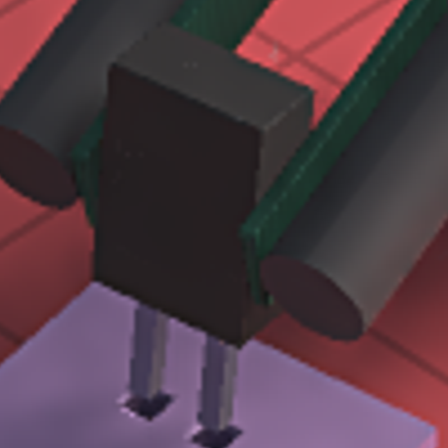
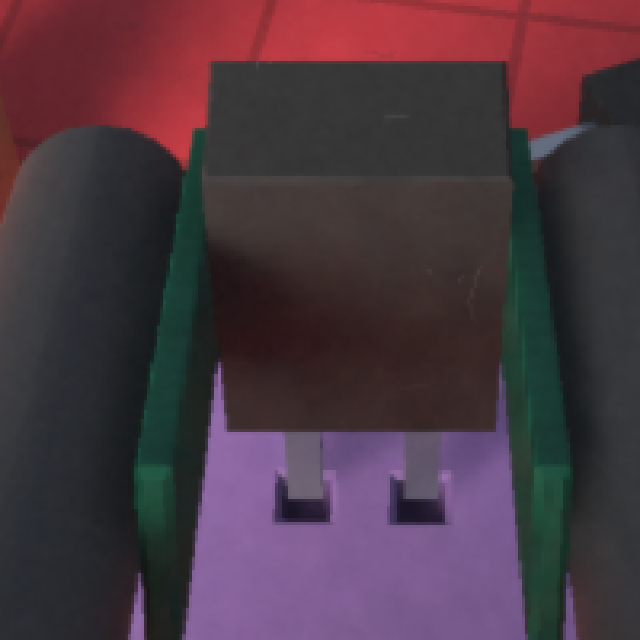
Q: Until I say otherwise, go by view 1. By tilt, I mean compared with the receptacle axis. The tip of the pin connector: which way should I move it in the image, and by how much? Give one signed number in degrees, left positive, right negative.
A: -2°
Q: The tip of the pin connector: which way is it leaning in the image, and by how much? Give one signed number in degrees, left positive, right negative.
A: 2°
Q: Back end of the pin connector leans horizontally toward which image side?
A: Right
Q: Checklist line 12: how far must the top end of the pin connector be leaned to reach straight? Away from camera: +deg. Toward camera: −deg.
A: -3°
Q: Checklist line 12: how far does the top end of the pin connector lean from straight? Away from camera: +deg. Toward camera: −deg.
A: 3°
